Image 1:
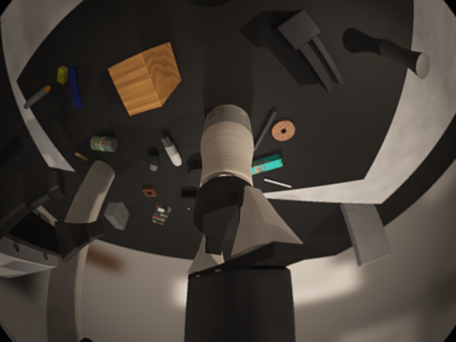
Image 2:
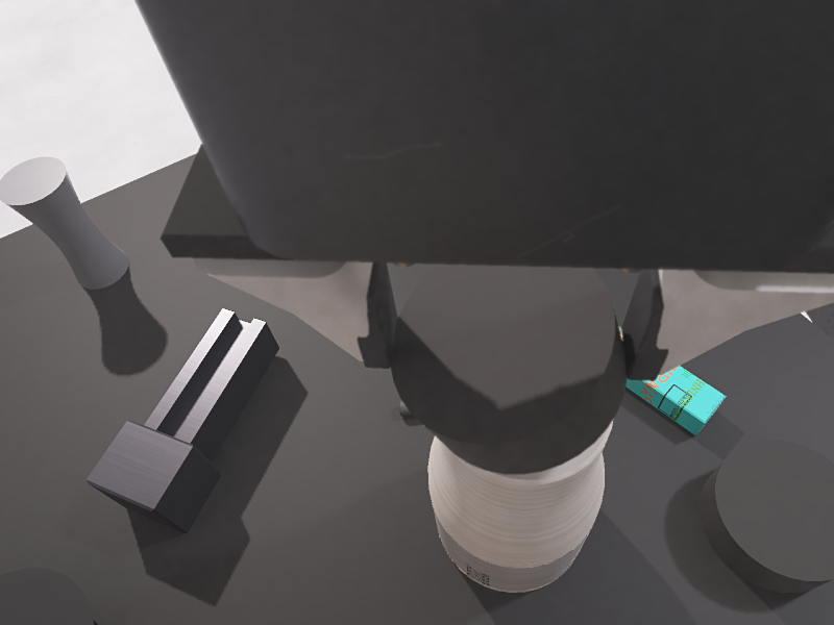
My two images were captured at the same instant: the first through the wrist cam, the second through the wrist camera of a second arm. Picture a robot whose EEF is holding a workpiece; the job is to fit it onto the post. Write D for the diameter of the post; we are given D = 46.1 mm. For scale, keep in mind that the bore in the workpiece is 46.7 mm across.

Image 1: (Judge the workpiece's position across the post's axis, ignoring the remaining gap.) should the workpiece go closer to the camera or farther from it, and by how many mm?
farther from the camera, 1.8 mm
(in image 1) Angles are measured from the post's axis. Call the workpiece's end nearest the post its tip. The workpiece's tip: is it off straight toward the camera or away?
Away, by 17°.
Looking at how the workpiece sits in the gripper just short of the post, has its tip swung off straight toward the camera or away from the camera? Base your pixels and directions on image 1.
Its tip has swung 17° away from the camera.
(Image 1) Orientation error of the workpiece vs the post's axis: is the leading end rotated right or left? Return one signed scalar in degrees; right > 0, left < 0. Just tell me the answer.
-4
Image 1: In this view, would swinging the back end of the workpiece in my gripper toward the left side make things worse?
No
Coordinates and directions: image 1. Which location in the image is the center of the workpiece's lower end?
(226, 201)
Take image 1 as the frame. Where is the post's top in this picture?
(226, 188)
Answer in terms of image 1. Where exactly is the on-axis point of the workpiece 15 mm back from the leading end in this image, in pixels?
(227, 214)
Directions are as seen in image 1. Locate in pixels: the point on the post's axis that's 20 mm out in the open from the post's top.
(225, 208)
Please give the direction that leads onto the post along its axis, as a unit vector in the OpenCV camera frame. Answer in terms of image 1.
[0.01, -0.74, 0.67]
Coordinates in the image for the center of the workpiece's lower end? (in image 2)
(519, 372)
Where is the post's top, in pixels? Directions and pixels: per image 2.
(523, 396)
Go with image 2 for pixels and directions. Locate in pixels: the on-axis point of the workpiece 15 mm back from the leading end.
(502, 344)
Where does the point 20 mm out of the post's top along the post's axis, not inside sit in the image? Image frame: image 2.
(527, 358)
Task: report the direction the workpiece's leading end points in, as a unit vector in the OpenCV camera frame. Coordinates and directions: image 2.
[0.38, 0.50, 0.78]
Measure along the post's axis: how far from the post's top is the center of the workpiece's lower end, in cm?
1.42 cm
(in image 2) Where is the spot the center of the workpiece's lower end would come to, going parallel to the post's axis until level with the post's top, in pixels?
(516, 399)
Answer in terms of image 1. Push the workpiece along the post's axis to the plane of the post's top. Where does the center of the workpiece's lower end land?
(226, 187)
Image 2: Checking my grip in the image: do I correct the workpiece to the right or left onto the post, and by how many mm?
Right, 1.6 mm
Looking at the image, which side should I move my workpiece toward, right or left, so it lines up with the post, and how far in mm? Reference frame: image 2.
Right, 1.6 mm
